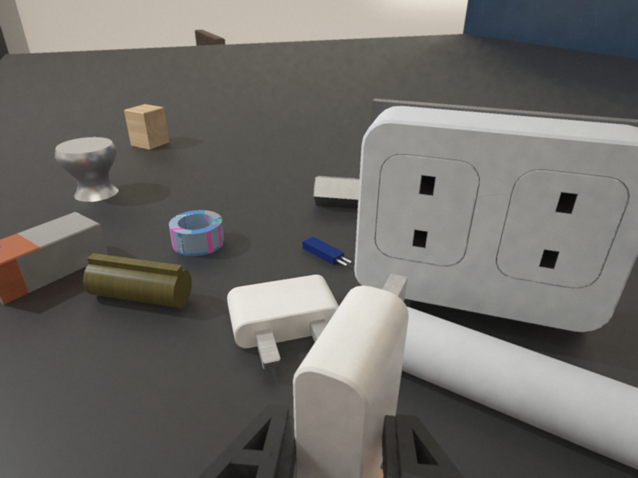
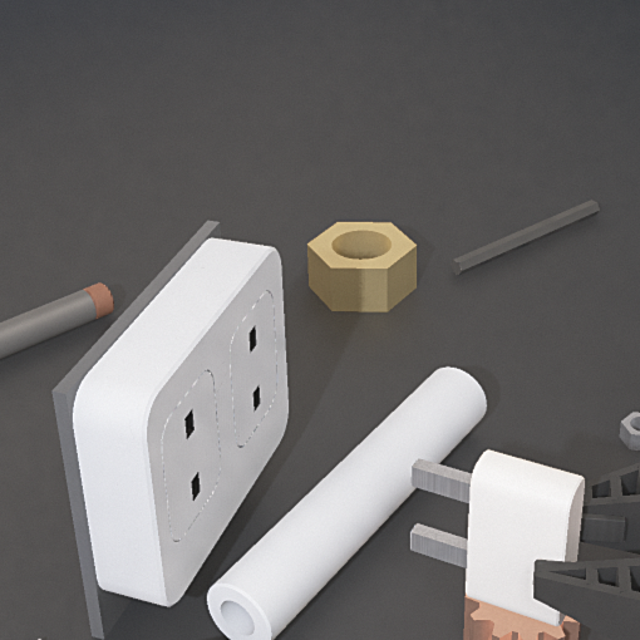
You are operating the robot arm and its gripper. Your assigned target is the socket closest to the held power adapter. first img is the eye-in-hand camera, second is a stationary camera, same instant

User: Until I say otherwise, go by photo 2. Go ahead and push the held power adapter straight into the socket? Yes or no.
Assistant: No. Tilt the held power adapter's back end 5 deg up in the image and 5 deg away from the camera, pivoting on its tip. Then push it straight in.
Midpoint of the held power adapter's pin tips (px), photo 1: (394, 320)
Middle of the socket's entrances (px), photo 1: (423, 213)
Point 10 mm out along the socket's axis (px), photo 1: (420, 225)
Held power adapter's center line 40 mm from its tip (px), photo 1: (332, 450)
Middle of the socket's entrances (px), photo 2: (192, 455)
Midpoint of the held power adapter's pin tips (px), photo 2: (413, 504)
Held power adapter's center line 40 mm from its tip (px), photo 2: (561, 550)
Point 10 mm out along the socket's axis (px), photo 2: (225, 463)
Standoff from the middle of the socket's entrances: 6.41 cm
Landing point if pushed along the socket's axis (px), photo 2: (192, 456)
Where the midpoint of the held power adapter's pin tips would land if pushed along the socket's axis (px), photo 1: (423, 213)
